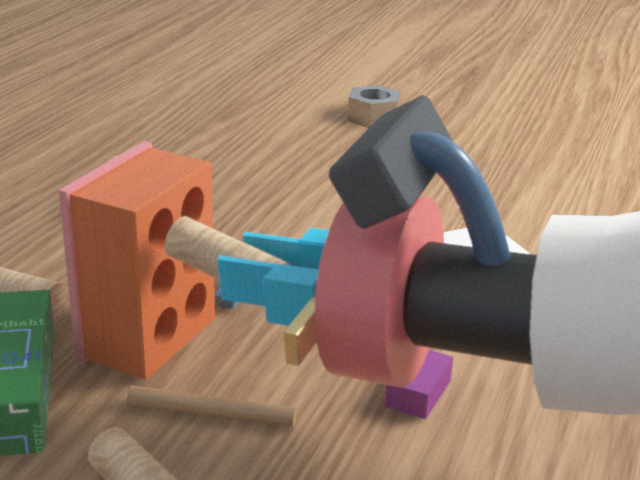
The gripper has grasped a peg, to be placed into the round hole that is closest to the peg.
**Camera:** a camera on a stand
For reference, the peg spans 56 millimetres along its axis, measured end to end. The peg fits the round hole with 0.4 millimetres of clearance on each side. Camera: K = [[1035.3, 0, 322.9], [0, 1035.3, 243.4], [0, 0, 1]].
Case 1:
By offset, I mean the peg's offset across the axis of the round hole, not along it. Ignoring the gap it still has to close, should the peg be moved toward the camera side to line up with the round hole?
No
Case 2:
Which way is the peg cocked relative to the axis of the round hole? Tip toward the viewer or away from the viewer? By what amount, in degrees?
away, 1°
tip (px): (178, 236)
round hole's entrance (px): (161, 229)
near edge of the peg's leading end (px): (167, 233)
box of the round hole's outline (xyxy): [148, 207, 173, 250]
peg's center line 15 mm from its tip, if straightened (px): (206, 244)
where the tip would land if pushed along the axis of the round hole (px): (157, 230)
